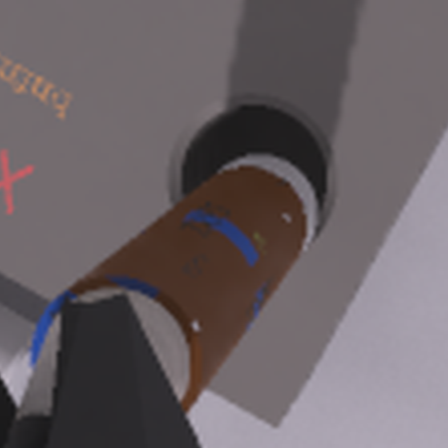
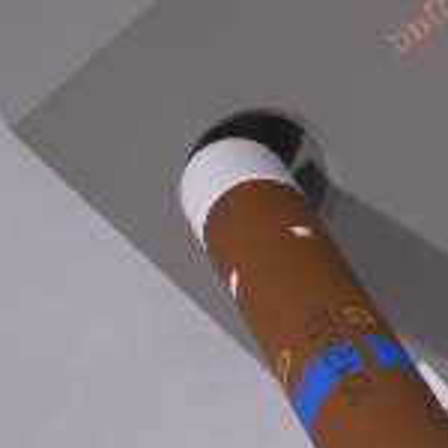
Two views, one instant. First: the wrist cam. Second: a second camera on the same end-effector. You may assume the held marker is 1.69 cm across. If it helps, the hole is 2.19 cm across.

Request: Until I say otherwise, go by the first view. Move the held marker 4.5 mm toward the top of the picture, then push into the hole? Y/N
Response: No. Tilt the held marker's rear end 2.6° toward the top of the picture, pivoting on its leading end. Then make that move, and slide it straight in.

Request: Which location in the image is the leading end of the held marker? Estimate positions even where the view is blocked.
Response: (261, 211)

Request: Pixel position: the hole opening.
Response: (251, 179)

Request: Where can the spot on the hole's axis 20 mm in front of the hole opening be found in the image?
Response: (228, 192)

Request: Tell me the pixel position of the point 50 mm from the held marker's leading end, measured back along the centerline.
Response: (202, 272)

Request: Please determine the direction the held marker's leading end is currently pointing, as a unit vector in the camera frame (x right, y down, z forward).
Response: [0.16, -0.17, 0.97]

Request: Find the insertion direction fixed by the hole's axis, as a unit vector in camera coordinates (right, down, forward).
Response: [0.17, -0.12, 0.98]

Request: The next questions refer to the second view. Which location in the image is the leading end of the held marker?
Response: (234, 189)

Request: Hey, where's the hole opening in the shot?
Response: (263, 188)

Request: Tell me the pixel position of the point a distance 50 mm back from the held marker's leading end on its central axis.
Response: (340, 365)

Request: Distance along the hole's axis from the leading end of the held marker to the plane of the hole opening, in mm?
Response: 0.5 mm

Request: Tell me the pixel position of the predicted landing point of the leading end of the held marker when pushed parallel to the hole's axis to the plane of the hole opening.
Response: (233, 187)

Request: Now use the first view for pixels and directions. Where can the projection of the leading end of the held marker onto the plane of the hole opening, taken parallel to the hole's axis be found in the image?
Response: (261, 210)

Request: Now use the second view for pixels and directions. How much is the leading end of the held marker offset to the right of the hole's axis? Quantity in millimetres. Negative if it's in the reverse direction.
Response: -3.8

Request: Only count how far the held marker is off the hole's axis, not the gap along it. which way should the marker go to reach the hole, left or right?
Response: right

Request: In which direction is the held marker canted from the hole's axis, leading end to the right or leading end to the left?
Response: right

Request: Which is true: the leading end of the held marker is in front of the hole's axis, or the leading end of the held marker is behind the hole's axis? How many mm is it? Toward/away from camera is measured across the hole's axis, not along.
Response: in front, 2.9 mm

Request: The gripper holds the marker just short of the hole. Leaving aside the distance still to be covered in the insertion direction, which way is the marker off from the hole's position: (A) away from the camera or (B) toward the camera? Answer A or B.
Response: B
